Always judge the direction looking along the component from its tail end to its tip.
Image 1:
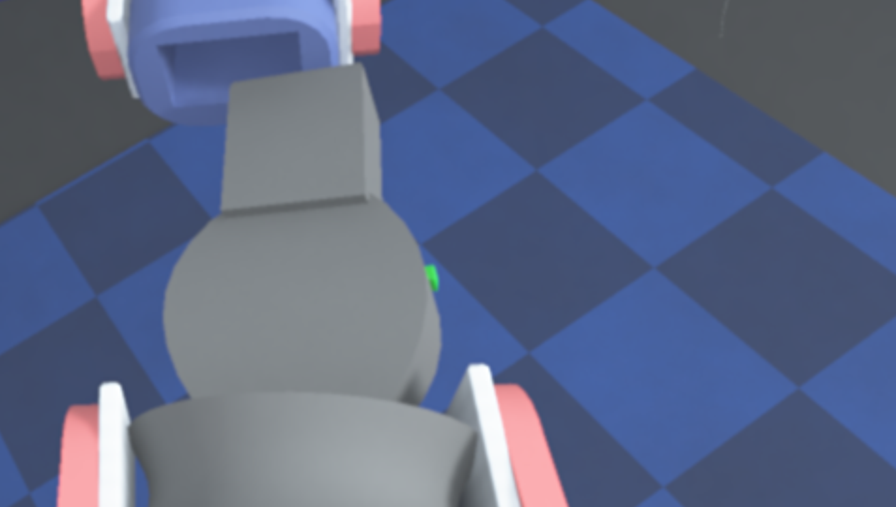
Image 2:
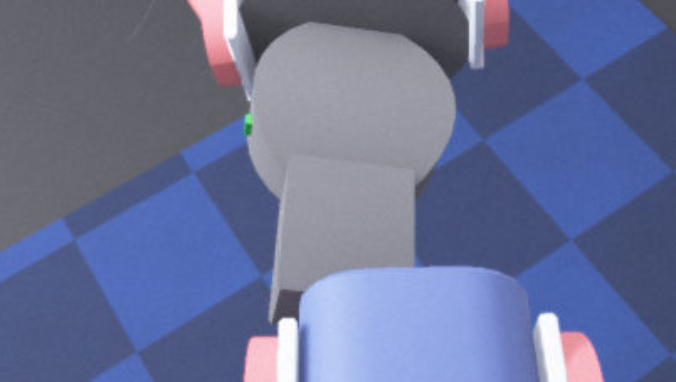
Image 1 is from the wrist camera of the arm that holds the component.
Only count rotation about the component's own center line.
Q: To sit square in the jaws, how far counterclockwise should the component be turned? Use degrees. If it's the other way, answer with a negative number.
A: -17

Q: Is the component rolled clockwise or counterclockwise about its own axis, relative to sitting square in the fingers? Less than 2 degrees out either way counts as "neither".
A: counterclockwise
